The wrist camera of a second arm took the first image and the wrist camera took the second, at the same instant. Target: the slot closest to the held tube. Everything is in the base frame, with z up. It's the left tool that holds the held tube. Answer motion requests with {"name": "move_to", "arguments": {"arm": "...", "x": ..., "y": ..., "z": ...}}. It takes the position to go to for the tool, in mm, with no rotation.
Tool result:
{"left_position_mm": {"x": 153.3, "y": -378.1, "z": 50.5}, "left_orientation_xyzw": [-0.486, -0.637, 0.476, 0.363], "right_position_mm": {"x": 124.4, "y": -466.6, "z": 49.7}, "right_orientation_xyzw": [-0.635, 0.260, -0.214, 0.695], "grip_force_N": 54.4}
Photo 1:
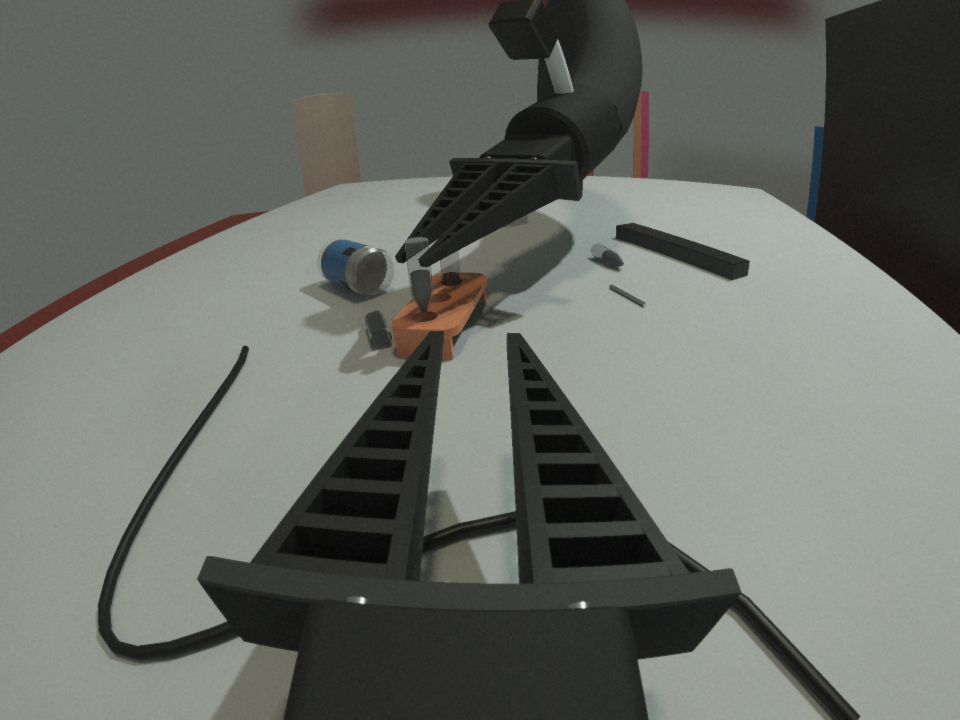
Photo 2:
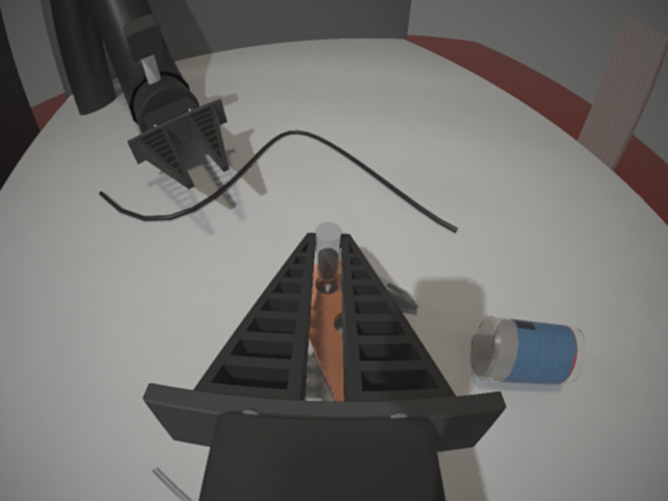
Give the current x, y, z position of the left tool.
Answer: {"x": 153.3, "y": -378.1, "z": 50.5}
